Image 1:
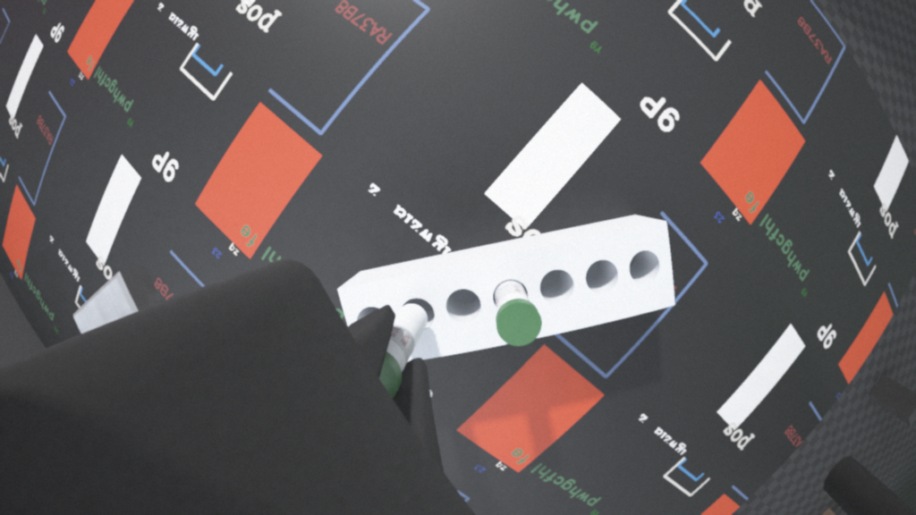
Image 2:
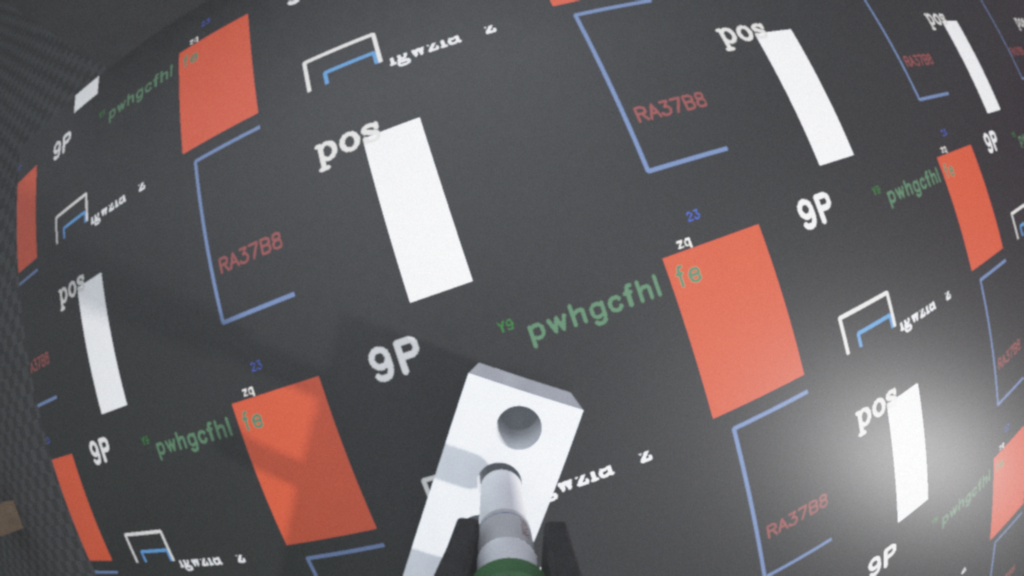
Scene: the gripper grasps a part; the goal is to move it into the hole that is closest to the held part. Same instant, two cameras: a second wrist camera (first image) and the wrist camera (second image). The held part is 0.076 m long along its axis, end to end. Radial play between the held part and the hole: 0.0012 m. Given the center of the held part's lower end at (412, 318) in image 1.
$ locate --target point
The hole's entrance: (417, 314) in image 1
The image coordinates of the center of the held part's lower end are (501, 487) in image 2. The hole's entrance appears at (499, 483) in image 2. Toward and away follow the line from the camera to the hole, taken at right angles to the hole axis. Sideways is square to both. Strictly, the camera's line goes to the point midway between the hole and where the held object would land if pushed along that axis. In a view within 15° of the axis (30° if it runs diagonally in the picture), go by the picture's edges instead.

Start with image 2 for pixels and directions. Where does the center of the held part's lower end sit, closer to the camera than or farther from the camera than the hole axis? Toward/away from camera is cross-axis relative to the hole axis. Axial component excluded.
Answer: closer

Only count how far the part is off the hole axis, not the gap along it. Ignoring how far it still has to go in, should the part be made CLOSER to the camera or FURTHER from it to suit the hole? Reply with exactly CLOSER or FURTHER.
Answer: FURTHER

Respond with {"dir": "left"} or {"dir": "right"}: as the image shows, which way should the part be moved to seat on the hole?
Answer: {"dir": "left"}

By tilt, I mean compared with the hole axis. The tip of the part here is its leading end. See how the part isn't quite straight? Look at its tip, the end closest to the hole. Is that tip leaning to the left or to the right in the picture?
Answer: Left

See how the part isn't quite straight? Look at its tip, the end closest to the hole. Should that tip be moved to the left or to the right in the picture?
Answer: Right
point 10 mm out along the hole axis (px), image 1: (414, 321)
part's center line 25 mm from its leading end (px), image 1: (402, 333)
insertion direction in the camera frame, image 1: [0.04, -0.17, 0.98]
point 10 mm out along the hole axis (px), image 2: (498, 492)
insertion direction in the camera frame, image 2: [0.02, 0.07, 1.00]
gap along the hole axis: 7 mm
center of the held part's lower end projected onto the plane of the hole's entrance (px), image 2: (501, 481)
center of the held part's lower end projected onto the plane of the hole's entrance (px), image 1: (414, 314)
